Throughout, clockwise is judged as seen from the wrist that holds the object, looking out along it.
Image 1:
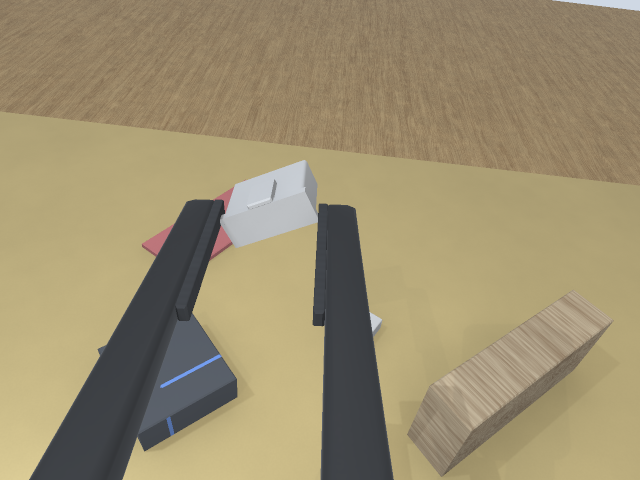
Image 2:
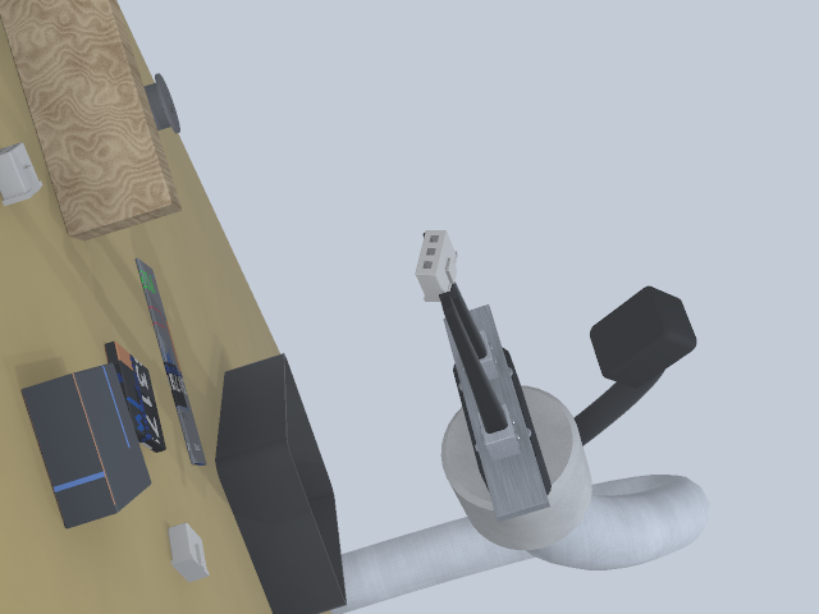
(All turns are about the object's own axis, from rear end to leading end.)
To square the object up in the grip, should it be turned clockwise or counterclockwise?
Clockwise
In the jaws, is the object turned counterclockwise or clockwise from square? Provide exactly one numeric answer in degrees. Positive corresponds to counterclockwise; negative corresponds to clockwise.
24
